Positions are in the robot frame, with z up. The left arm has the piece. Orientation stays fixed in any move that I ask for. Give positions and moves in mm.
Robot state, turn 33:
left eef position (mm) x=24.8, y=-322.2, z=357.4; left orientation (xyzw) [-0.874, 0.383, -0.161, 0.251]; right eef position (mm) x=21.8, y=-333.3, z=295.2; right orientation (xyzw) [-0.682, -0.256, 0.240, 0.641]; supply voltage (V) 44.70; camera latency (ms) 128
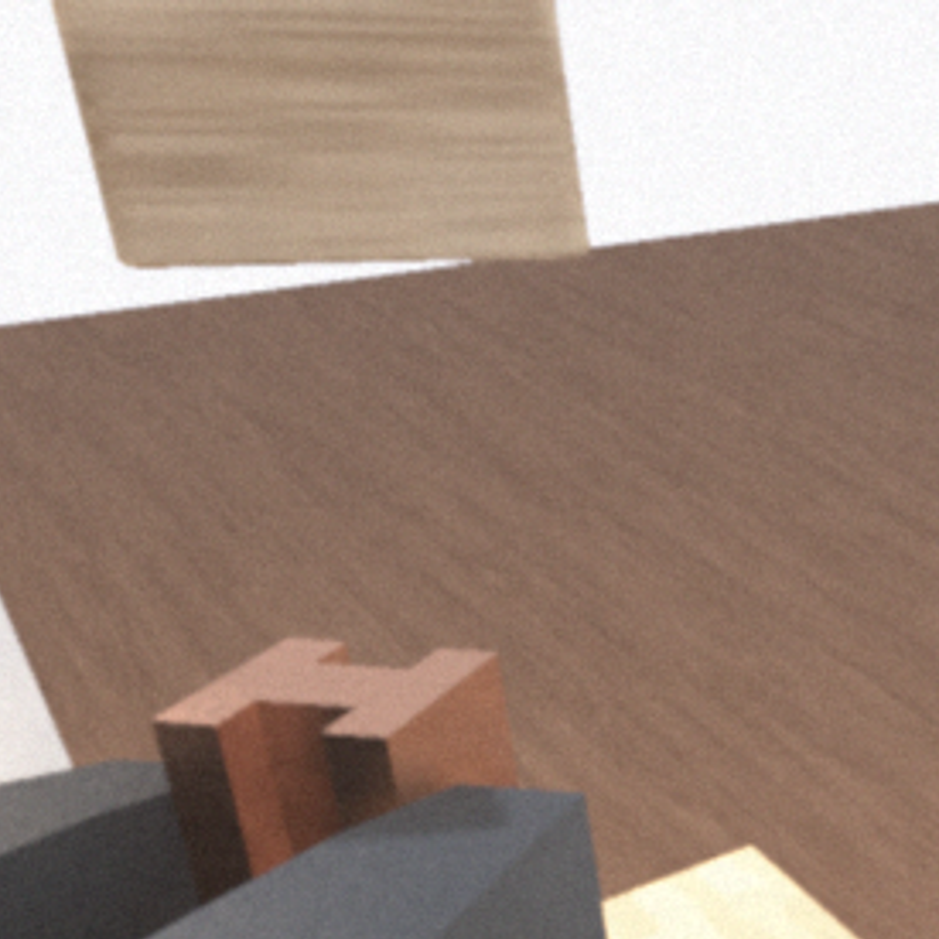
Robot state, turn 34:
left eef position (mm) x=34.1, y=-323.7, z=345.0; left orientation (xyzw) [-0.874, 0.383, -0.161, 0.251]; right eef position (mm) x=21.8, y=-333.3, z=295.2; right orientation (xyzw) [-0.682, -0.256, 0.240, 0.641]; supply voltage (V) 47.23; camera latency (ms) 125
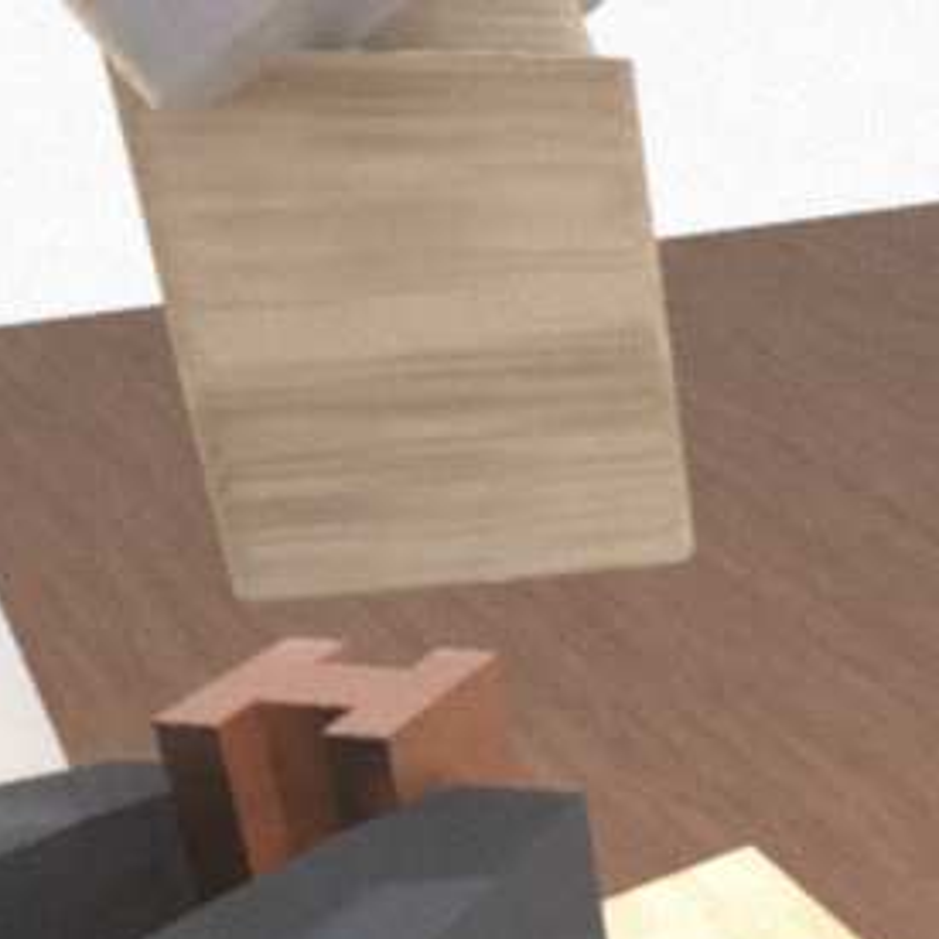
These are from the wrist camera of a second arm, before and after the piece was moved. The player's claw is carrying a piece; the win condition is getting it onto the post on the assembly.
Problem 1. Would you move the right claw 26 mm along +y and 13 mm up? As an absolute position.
x=21.8, y=-307.3, z=308.2

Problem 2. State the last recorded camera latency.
125 ms

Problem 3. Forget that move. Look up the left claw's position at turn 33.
x=24.8, y=-322.2, z=357.4
